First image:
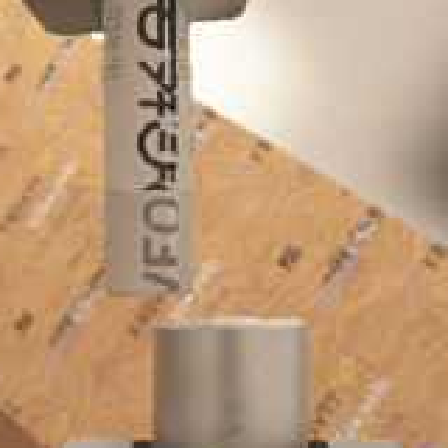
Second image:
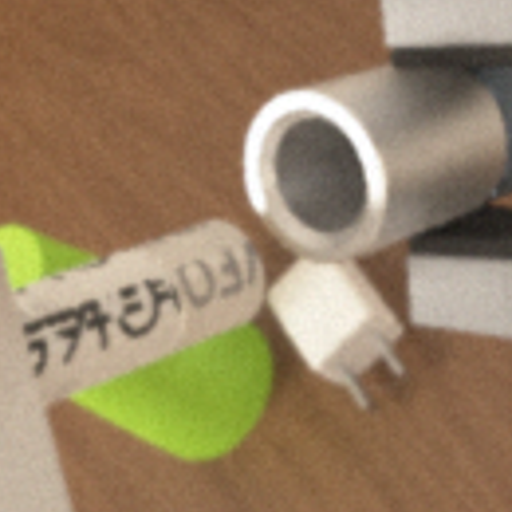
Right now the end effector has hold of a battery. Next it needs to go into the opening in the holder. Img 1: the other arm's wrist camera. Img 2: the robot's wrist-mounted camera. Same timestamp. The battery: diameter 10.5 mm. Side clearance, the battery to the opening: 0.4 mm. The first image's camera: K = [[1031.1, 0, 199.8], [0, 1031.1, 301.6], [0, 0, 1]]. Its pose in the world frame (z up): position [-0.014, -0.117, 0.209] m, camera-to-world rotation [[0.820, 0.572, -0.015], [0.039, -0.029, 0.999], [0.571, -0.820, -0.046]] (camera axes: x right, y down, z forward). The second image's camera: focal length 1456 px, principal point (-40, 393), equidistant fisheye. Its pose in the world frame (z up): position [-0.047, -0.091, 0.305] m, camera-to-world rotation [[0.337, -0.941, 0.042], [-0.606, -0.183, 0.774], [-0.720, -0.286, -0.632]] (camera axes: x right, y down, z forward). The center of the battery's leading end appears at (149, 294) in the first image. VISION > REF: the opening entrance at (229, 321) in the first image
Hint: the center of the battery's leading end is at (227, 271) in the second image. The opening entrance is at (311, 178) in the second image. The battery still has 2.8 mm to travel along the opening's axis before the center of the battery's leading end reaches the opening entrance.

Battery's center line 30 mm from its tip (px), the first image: (147, 38)
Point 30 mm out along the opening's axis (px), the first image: (227, 43)
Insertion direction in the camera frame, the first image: [0.01, 1.00, 0.03]
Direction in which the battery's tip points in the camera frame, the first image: [0.01, 1.00, 0.03]
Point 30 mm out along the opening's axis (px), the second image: (74, 259)
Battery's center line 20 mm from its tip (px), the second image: (77, 329)
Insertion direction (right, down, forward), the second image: [0.78, -0.31, 0.54]
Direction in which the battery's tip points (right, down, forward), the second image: [0.78, -0.31, 0.54]
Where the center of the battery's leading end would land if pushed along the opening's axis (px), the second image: (245, 264)
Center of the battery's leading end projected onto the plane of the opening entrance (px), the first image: (149, 318)

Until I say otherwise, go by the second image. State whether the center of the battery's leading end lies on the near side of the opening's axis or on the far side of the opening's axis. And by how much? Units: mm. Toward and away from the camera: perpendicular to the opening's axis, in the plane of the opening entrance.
Far side, 12.1 mm

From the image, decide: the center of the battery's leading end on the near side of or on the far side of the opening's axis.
Far side

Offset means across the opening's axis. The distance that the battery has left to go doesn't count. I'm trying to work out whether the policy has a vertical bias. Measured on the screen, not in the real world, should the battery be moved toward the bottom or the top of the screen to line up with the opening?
Top

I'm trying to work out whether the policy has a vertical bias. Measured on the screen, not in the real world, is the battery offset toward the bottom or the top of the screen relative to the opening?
Bottom

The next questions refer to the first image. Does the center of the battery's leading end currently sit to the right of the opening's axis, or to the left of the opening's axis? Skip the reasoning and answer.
Left

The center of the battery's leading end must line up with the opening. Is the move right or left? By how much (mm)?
Right, 9.0 mm
